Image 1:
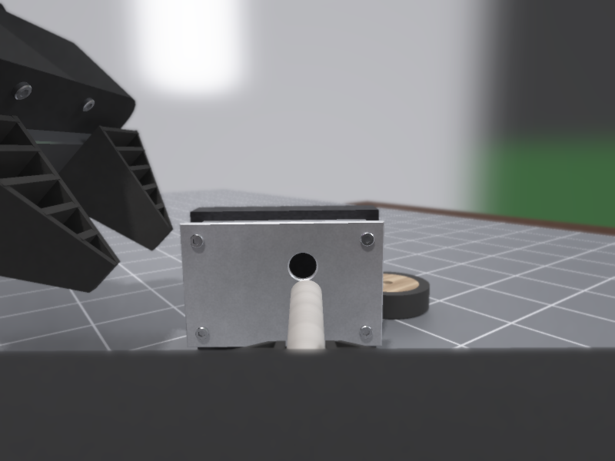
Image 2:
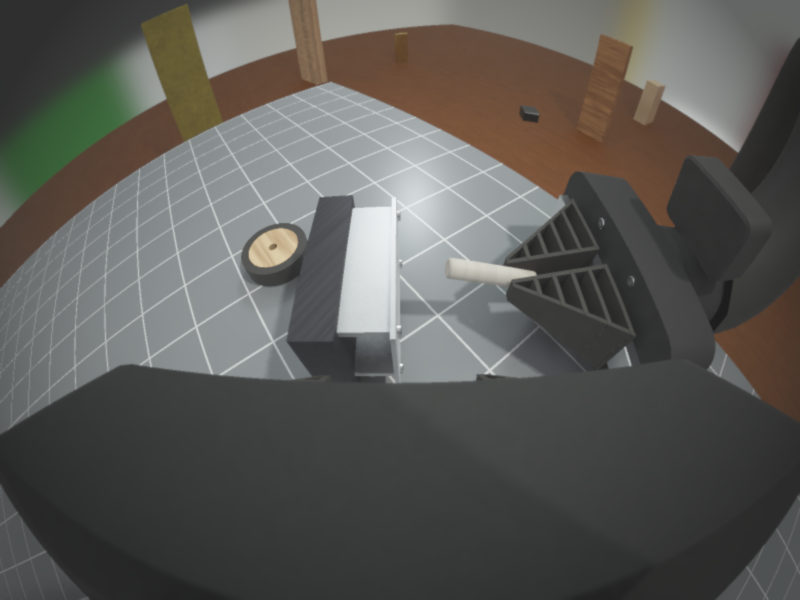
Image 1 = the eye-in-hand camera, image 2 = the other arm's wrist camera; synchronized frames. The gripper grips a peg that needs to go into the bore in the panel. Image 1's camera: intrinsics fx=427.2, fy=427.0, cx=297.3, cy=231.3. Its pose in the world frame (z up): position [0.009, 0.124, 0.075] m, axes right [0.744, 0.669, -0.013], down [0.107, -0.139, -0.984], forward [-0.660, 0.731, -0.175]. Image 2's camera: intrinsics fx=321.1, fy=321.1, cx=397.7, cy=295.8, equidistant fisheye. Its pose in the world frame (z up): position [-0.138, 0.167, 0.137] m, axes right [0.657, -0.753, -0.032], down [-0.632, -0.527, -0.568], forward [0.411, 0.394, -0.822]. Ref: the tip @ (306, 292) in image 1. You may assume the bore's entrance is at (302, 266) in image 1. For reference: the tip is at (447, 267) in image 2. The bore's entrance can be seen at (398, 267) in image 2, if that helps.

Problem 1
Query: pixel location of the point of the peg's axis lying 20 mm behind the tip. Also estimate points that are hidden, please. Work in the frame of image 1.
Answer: (305, 336)

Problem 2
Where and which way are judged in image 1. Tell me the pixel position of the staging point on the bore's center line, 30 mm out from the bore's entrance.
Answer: (302, 296)

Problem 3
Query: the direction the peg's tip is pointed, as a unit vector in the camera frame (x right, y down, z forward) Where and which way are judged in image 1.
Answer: [0.02, -0.39, 0.92]

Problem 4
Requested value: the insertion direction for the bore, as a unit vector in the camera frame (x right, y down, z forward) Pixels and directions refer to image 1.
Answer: [0.01, -0.18, 0.98]

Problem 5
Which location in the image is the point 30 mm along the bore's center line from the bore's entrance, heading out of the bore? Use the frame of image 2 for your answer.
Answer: (473, 266)

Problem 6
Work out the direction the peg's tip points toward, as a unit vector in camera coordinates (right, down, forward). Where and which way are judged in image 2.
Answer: [-0.98, -0.12, -0.15]

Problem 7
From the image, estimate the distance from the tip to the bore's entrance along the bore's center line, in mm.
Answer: 19.8 mm

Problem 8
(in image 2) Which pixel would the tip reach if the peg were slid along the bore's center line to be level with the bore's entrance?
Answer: (398, 268)

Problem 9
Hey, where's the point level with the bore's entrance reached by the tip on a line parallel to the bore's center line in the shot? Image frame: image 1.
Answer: (305, 273)

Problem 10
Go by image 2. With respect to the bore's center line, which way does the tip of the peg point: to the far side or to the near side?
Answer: near side

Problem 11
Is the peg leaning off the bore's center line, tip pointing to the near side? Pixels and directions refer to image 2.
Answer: yes

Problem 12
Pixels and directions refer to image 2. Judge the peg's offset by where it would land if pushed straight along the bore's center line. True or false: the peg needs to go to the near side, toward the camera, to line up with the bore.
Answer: True

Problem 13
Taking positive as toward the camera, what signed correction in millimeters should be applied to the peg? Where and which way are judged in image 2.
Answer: +2.2 mm

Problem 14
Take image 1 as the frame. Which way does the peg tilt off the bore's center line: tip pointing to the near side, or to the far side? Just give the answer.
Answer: near side

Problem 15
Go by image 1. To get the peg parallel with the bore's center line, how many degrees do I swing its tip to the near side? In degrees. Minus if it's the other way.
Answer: -13
